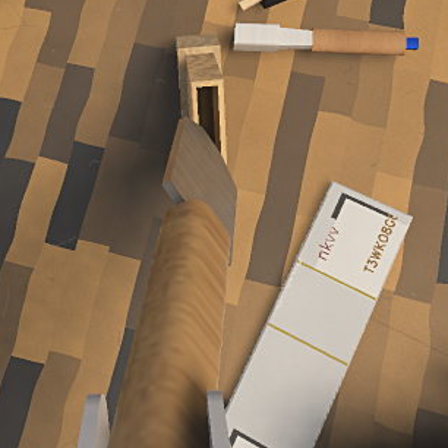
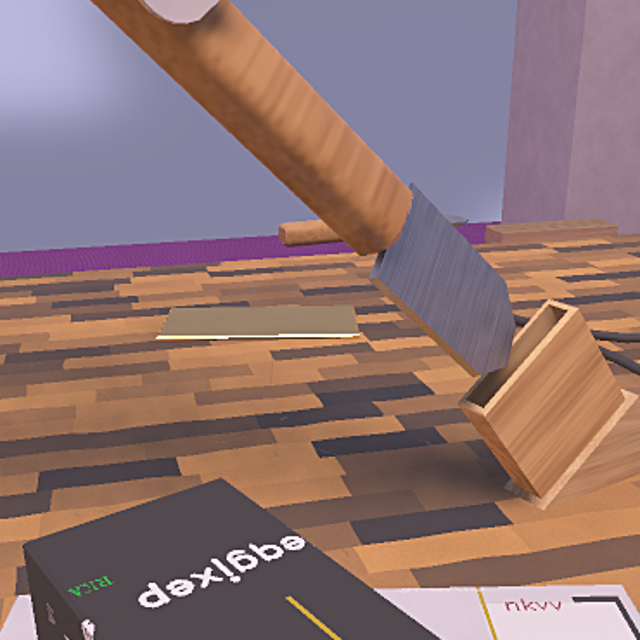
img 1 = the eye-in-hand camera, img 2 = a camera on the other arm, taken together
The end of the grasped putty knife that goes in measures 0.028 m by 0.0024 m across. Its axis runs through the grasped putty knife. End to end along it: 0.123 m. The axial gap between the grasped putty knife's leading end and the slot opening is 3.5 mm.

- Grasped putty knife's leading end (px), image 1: (210, 142)
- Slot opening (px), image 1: (209, 137)
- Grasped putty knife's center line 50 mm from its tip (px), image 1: (194, 240)
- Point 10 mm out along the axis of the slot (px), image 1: (212, 148)
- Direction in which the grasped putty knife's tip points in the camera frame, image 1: [0.23, -0.46, 0.86]
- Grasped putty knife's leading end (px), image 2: (509, 347)
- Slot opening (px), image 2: (516, 355)
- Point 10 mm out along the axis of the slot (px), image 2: (500, 328)
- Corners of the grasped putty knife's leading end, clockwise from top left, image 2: (511, 329), (516, 328), (506, 366), (502, 367)
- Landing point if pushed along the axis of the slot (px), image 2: (515, 356)
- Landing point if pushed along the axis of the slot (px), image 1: (210, 138)
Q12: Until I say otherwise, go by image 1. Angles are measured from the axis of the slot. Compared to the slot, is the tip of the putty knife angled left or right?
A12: Right.
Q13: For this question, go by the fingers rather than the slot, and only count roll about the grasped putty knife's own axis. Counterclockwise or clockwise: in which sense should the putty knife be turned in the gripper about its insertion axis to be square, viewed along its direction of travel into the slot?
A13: Clockwise
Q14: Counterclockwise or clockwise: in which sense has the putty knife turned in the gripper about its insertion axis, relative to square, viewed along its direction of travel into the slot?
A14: Counterclockwise
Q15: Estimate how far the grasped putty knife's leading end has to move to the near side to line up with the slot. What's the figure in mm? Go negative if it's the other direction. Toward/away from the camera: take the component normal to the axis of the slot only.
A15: +0.6
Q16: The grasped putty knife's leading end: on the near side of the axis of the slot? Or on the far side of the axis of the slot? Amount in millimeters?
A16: Far side, 0.6 mm
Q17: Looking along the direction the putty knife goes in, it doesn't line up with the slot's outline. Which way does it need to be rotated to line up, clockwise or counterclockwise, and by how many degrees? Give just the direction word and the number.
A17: clockwise 29
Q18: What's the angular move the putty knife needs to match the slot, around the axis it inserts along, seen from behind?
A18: 29 degrees clockwise
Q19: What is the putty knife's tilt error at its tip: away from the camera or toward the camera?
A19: The tip is off by 6° toward the camera.
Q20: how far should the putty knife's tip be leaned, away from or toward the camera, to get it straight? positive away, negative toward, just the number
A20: +6°
